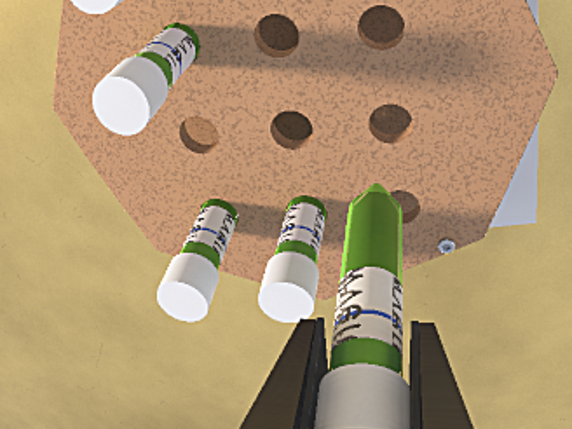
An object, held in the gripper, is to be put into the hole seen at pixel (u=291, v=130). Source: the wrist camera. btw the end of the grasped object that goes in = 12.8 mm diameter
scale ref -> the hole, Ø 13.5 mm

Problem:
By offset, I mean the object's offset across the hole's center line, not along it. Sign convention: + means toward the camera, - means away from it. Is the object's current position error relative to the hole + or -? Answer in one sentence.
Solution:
The error is +.

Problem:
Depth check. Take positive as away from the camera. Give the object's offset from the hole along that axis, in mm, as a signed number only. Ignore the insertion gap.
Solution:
-8

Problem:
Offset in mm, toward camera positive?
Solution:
8 mm

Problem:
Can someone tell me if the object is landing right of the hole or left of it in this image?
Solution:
It's landing right of it.

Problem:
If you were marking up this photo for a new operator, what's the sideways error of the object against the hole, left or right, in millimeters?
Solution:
Right, 27 mm
